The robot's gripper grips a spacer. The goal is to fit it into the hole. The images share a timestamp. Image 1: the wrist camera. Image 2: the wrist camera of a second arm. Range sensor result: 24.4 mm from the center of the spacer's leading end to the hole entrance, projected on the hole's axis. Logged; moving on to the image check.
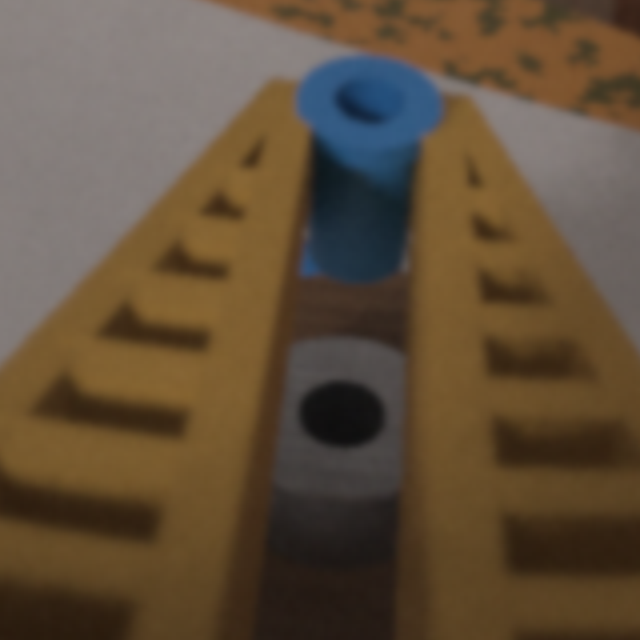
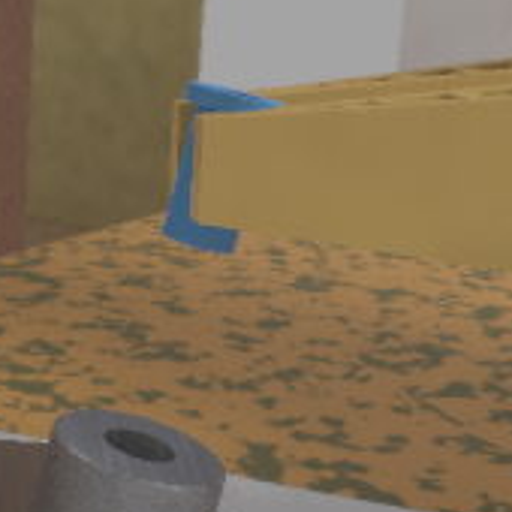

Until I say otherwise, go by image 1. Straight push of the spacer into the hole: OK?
Yes. It's lined up and straight, so guide it straight in.
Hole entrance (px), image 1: (342, 414)
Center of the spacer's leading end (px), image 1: (356, 248)
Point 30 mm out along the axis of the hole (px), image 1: (360, 203)
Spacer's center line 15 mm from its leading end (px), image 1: (368, 117)
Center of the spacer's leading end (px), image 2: (197, 241)
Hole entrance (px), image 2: (140, 445)
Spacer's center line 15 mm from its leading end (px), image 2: (235, 110)
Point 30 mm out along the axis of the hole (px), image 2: (211, 193)
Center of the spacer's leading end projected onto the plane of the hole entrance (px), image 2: (140, 445)
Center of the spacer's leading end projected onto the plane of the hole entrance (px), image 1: (342, 414)

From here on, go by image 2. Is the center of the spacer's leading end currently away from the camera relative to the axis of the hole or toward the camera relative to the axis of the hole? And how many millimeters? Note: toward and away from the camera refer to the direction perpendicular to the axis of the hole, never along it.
0 mm
